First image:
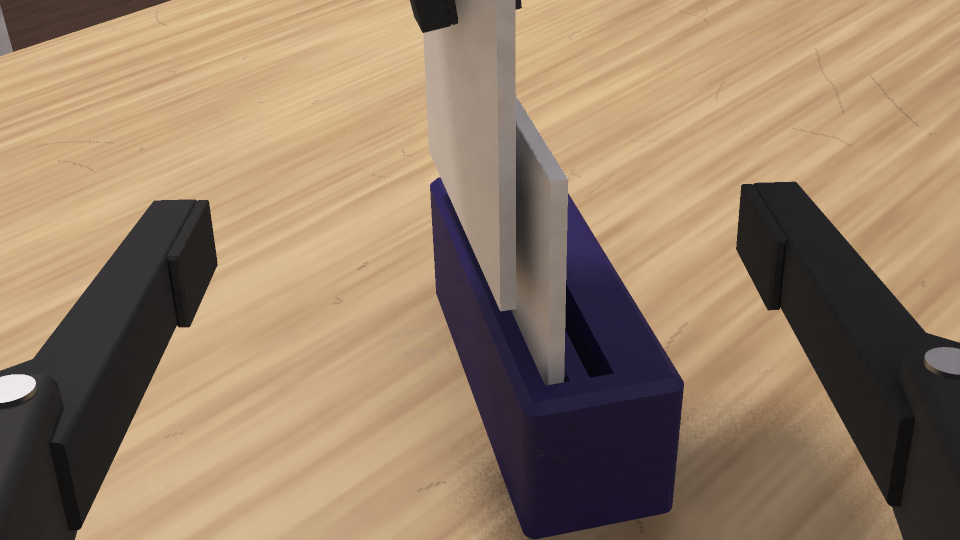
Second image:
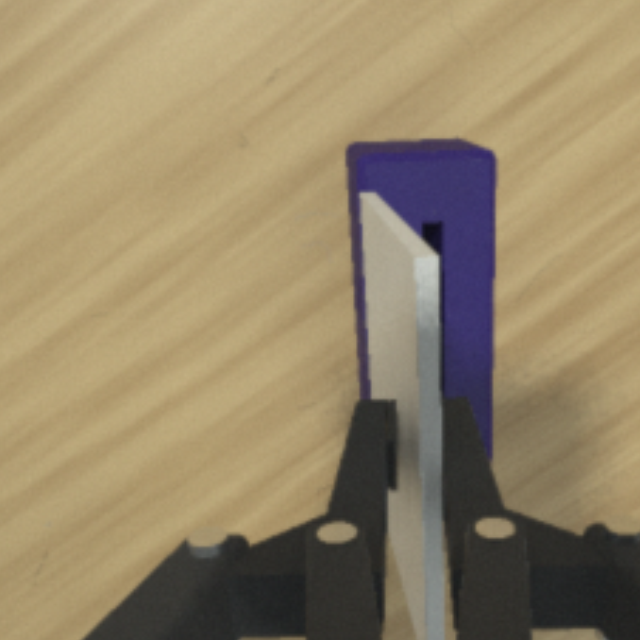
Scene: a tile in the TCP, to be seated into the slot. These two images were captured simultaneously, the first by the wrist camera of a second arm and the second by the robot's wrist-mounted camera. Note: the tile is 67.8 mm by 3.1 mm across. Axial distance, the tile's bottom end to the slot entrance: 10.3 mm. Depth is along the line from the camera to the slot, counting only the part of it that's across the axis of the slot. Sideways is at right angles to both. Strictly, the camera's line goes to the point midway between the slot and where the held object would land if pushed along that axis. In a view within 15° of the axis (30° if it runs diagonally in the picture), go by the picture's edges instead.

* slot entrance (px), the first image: (549,274)
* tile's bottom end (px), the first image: (467,222)
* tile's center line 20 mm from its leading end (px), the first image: (465,136)
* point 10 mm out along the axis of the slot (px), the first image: (549,235)
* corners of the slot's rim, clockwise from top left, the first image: (497,196), (517,193), (614,373), (589,377)
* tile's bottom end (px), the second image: (375,349)
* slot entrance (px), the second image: (435,367)
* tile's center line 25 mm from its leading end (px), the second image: (390,385)
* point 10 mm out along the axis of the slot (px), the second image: (442,382)
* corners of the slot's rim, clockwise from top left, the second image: (422,222), (443,221), (446,492), (428,494)
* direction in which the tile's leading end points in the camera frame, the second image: [-0.16, -0.40, 0.90]
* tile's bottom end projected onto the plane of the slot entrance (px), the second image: (370,335)
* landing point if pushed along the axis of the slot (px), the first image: (469,262)

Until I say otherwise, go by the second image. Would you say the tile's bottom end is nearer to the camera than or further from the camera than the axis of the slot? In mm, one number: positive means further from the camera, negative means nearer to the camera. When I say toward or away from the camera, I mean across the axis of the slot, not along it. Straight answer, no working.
-14.1

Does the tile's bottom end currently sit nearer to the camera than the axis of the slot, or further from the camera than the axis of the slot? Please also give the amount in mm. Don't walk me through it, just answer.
14.1 mm nearer

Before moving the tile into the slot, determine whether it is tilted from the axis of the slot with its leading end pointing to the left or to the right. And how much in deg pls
1° left
